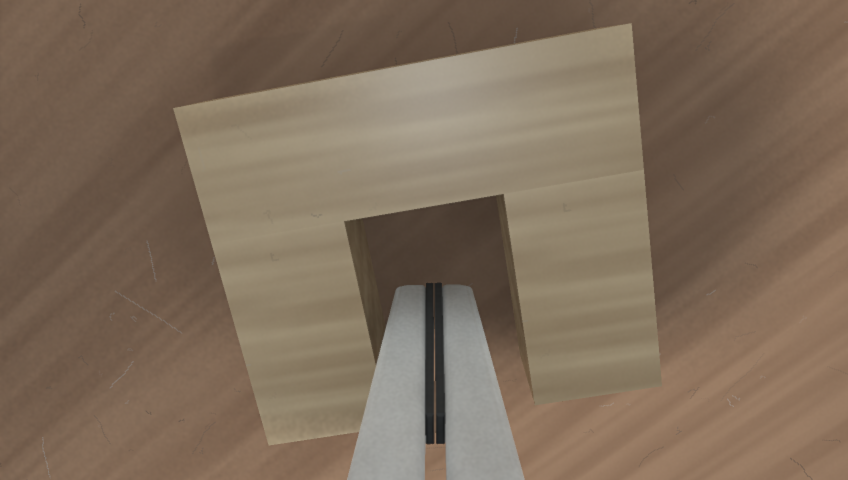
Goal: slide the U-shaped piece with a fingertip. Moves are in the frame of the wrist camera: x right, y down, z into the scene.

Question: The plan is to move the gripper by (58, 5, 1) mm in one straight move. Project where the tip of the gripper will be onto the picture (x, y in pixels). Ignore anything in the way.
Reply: (691, 316)

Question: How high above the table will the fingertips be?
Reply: 7 mm

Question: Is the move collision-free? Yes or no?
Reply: No
